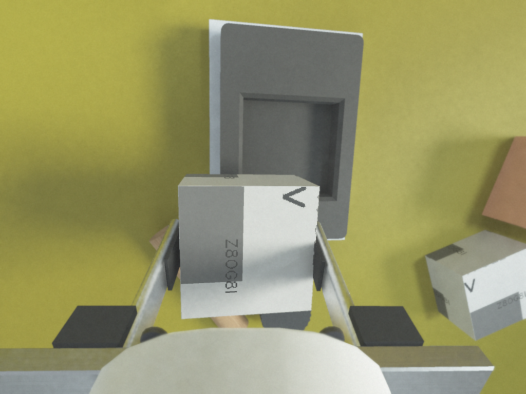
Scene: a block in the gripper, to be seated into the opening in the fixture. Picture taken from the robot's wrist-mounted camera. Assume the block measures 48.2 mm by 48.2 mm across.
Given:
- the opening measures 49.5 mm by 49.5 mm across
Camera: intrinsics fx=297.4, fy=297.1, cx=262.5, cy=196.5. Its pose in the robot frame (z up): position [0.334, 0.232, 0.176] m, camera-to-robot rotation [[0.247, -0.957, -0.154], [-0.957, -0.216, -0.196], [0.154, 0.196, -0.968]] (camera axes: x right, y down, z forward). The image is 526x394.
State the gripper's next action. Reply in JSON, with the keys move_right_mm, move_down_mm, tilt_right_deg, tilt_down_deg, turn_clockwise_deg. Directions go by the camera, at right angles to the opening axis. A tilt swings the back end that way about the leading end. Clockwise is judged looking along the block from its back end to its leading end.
{"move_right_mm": 27.4, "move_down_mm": -33.8, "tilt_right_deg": 0, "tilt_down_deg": 0, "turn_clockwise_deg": 0}
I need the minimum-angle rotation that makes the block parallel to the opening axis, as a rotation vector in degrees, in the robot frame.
[0, 0, 0]
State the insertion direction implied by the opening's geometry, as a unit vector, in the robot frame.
[0.00, 0.00, -1.00]
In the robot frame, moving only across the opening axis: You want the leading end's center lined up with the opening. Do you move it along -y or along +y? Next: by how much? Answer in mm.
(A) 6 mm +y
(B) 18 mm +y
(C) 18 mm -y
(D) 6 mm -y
C
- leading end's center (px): x=241, y=226
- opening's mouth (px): x=291, y=150
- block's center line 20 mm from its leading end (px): x=246, y=241
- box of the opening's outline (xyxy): [242, 96, 341, 197]
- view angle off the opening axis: 14 degrees
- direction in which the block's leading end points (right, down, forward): [-0.16, -0.19, 0.97]
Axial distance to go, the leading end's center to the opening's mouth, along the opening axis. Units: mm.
Unclear when looking along the axis: about 9 to 26 mm. A side view would help.
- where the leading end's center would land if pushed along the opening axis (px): x=238, y=216
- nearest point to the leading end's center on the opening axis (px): x=301, y=151
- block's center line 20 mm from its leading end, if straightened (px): x=245, y=241
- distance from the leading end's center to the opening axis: 44 mm
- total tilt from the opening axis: 0 degrees
